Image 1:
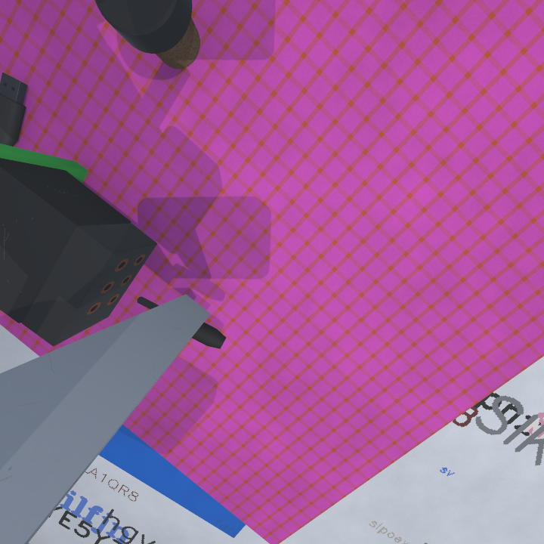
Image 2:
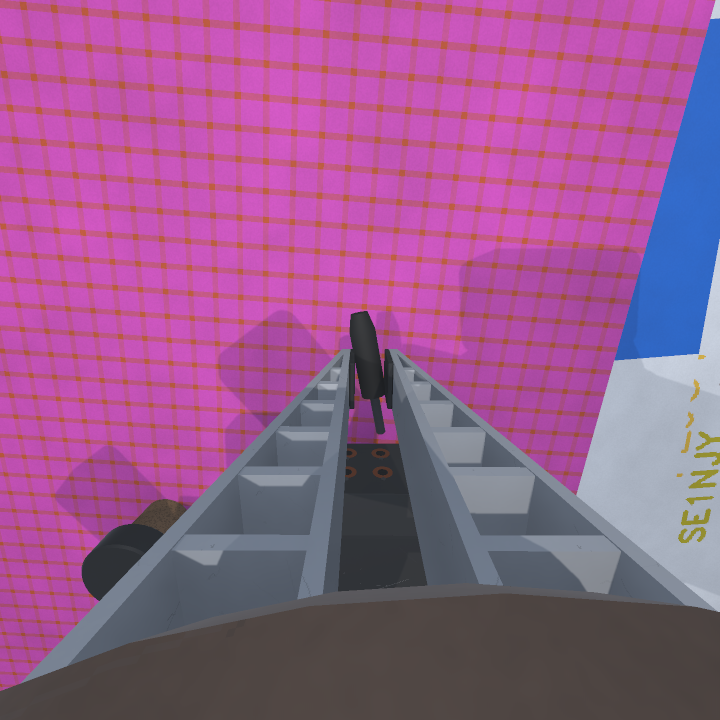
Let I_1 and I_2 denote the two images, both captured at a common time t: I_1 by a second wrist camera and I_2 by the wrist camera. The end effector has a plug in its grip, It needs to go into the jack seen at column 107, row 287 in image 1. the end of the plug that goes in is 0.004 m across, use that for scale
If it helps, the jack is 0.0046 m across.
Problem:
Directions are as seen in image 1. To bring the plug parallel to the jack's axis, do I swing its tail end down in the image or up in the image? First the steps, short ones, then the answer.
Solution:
Tip at [138, 299]
50 mm back along its center line: [219, 341]
If it were straight, that would be at [210, 354]
The difference has a component of 15.0 px up in the image
At about 1.9 px/mm, that's 15.0 / 1.9 = 7.9 mm
Its tail end leans asin(7.9 / 50) = 9° that way, so its tip points down in the image
Final answer: down
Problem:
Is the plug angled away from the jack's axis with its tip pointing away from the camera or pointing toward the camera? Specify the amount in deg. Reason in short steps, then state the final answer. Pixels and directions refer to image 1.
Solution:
If it were straight, the plug would be seen about 76° from end-on
It's seen about 71° from end-on
Its tail end leans 76 - 71 = 5° toward the camera, so its tip points away from the camera
Final answer: away, 5°
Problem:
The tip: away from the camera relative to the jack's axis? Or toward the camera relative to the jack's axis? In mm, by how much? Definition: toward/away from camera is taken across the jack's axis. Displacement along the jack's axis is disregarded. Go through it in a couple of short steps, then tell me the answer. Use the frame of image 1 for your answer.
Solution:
Image 1: tip at [138, 299], jack at [107, 287]
Image 2: tip at [381, 433], jack at [382, 472]
Let g be the gap along the axis, d the offset away from image 1's camera, and s the offset downward in image 1
s ≈ -4.7 mm
In image 1 it looks 15.4 mm out along the axis: 0.94 g + 0.33 d + 0.01 s = 15.4
In image 2 it looks -1.1 mm across the axis (right is positive): 0.51 d + 0.86 s = -1.1
Solving: g = 14.4 mm, d = 5.8 mm
Final answer: away, 5.8 mm
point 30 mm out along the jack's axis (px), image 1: [153, 322]
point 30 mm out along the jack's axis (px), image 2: [384, 406]
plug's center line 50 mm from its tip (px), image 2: [360, 319]
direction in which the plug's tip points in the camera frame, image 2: [0.18, 0.95, 0.25]
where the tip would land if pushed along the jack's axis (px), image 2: [380, 462]
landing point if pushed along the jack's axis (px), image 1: [117, 282]
